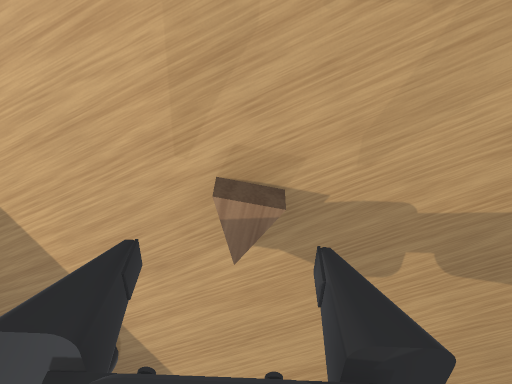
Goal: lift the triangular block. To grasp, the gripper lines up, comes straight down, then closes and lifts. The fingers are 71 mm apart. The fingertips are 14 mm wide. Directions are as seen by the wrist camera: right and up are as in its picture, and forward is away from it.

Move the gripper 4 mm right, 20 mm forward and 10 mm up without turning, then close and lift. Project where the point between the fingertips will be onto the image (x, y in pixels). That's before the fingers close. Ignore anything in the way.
[240, 225]

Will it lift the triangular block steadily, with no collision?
Yes.
